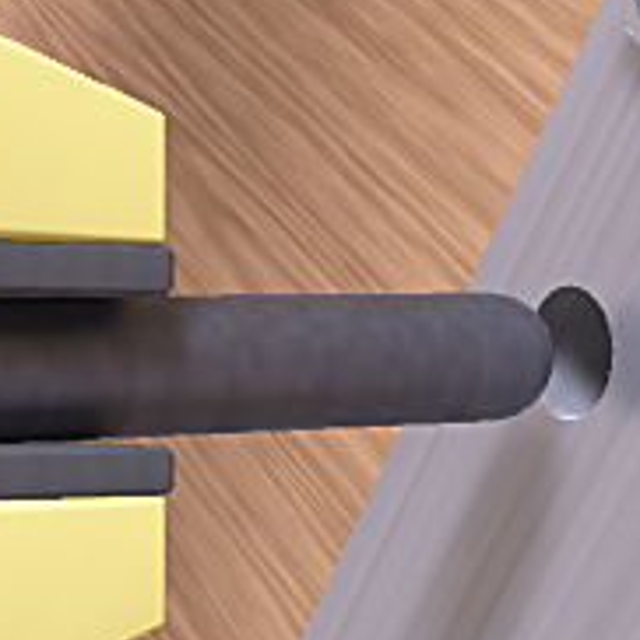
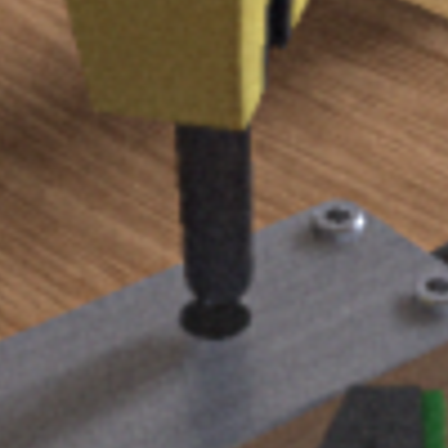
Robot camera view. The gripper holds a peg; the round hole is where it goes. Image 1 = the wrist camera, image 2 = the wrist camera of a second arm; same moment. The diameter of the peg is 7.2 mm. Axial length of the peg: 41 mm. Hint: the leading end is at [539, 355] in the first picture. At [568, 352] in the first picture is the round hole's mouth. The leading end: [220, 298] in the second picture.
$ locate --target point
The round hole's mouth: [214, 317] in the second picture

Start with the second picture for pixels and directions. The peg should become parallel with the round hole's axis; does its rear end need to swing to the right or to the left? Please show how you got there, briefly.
Leading end at [220, 298]
10 mm back along its center line: [216, 215]
If it were straight, that would be at [219, 214]
The difference has a component of 3.3 px to the left
At about 10.28 px/mm, that's 3.3 / 10.28 = 0.3 mm
Its rear end leans asin(0.3 / 10) = 2° that way, so its leading end points to the right
=> Right

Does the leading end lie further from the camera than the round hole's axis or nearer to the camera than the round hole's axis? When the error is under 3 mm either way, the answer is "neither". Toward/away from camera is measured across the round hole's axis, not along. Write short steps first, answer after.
The second picture: leading end at [220, 298], round hole at [214, 317]
The first picture: leading end at [539, 355], round hole at [568, 352]
Let g be the gap along the axis, d the offset away from the second picture's camera, and s the offset to the right in the second picture
s ≈ 0.6 mm
In the second picture it looks 1.9 mm out along the axis: 0.8 g + 0.6 d = 1.9
In the first picture it looks 0.2 mm across the axis (down is positive): -0.96 d - 0.26 s = 0.2
Solving: g = 2.7 mm, d = -0.4 mm
=> neither

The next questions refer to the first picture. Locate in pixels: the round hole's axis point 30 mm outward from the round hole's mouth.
[96, 349]

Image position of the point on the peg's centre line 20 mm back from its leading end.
[227, 364]

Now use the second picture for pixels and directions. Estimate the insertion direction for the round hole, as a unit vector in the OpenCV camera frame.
[0.00, 0.71, 0.71]

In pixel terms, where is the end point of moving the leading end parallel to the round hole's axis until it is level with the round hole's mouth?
[220, 319]

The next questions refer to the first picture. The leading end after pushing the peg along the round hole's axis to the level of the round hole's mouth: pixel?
[576, 355]

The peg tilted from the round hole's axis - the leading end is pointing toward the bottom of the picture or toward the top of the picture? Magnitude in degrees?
1 deg up
